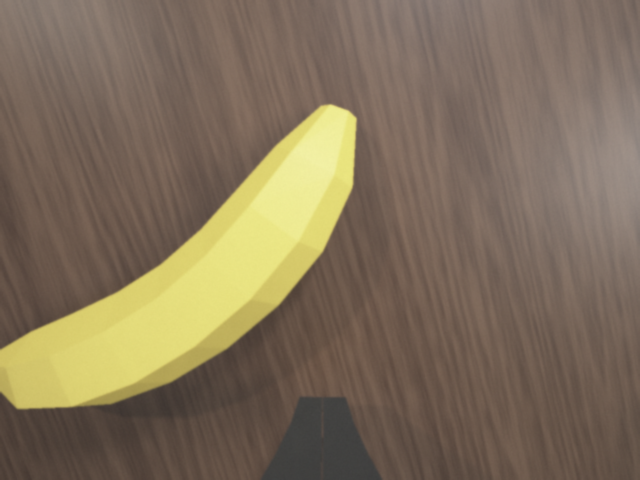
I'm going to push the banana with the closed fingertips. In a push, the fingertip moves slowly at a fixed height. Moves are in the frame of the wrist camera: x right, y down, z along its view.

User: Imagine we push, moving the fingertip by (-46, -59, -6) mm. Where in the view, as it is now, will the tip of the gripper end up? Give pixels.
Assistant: (141, 194)

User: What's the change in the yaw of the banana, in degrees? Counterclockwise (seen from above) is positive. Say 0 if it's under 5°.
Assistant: 46

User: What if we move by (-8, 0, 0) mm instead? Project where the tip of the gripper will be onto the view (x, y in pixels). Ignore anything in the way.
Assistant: (293, 417)

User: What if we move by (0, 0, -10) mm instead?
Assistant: (322, 438)

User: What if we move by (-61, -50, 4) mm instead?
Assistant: (105, 232)

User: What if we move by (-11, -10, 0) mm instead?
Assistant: (281, 381)
